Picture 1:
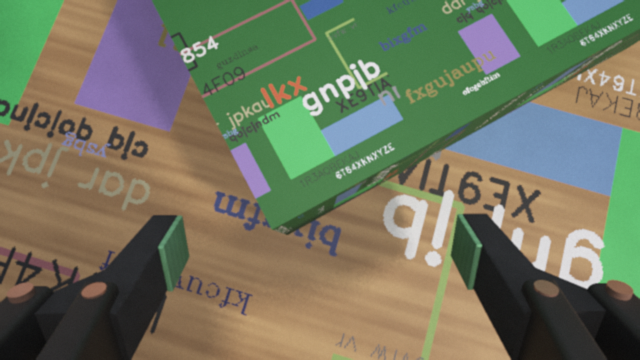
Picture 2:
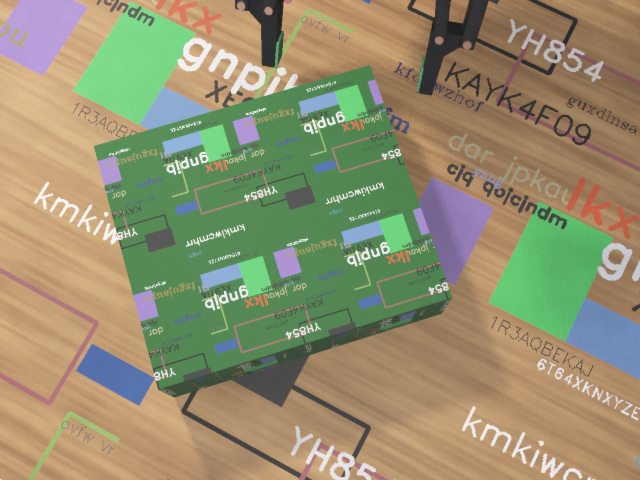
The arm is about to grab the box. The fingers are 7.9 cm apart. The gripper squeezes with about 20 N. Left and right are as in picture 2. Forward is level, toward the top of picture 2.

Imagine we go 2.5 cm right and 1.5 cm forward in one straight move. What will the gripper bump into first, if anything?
Nothing
